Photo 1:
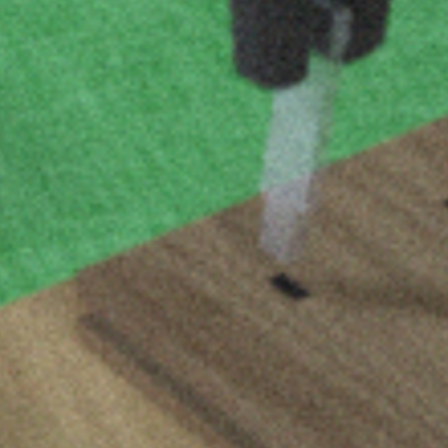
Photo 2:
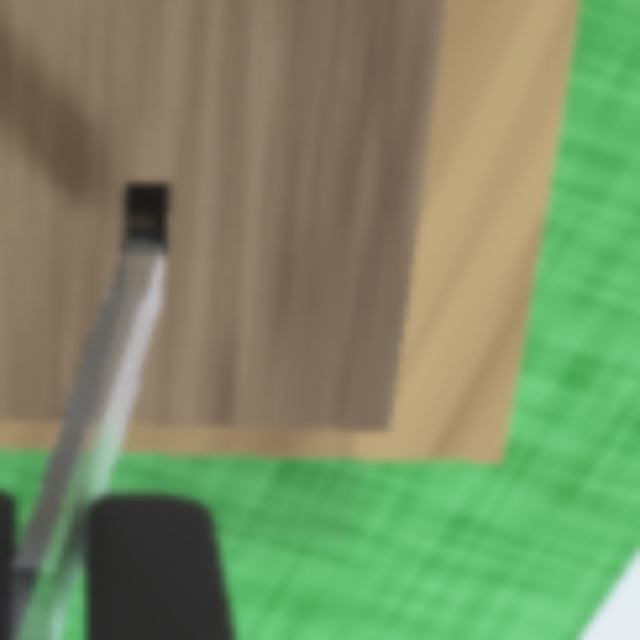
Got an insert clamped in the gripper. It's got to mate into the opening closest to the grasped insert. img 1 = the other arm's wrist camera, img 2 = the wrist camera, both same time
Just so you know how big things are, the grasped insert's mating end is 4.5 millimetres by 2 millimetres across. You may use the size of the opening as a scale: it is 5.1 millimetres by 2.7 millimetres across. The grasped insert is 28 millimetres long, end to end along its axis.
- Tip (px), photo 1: [280, 254]
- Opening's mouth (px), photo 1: [288, 287]
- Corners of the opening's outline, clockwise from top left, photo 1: [263, 280], [282, 271], [314, 294], [294, 303]
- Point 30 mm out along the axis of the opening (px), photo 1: [300, 33]
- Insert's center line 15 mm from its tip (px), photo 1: [301, 119]
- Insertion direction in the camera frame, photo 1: [0.01, 0.85, 0.53]
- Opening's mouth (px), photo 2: [146, 218]
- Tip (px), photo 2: [144, 271]
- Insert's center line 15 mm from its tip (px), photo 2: [88, 444]
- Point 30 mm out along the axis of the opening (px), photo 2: [152, 561]
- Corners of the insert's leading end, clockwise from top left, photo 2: [128, 238], [163, 244], [160, 303], [126, 298]
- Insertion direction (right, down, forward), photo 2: [0.06, -0.56, 0.83]
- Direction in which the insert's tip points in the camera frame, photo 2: [0.26, -0.60, 0.76]
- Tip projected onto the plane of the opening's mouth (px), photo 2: [144, 240]
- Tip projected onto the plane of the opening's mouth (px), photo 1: [279, 279]

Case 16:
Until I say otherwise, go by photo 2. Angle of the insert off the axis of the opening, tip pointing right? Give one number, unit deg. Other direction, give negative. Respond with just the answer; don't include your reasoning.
12.1

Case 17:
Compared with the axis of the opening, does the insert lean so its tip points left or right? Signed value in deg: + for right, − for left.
12.1

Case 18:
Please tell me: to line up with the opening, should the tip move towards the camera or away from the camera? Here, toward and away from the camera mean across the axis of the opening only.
Towards

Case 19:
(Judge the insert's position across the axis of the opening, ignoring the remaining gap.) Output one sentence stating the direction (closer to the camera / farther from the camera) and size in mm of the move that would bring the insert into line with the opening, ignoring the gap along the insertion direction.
Move it 2 mm closer to the camera.

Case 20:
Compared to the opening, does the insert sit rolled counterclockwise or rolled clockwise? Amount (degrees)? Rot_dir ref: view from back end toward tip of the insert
Counterclockwise, 0.1°

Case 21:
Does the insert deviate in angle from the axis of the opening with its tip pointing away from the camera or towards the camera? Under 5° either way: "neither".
neither

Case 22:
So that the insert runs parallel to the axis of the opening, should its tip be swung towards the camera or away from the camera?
Away

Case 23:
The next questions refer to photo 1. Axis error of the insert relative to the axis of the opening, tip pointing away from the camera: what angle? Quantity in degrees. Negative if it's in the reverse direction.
-11.1
